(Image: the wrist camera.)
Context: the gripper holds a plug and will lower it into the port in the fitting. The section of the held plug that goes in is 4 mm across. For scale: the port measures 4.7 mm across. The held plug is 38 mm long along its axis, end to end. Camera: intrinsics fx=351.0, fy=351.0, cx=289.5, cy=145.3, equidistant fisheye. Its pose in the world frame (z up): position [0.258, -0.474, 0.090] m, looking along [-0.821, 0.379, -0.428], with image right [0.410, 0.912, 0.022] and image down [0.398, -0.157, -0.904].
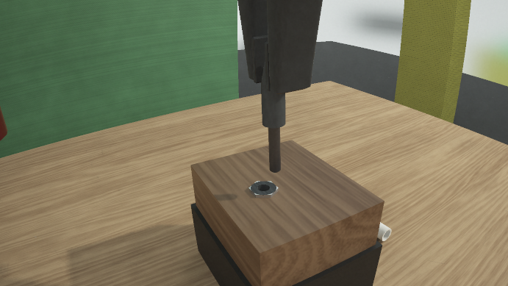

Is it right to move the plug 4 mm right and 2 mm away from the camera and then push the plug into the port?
Not yet. That move goes the wrong way. Move the plug 4 mm left and 2 mm away from the camera. Then slide it straight in.

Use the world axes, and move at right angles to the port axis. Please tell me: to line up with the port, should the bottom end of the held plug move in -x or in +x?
-x

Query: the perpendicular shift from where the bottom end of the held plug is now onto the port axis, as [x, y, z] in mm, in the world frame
[-3.8, -3.1, 0.0]

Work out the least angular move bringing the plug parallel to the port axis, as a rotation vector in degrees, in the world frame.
[-2, -1, 0]

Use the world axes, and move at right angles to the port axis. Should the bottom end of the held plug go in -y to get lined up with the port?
Yes
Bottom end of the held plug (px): (275, 170)
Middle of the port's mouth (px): (263, 187)
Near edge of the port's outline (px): (263, 191)
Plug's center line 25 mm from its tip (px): (273, 103)
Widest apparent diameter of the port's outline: 13 px
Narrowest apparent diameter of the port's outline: 7 px
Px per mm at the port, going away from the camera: 1.4
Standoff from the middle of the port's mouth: 9 mm
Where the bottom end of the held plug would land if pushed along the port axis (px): (275, 191)
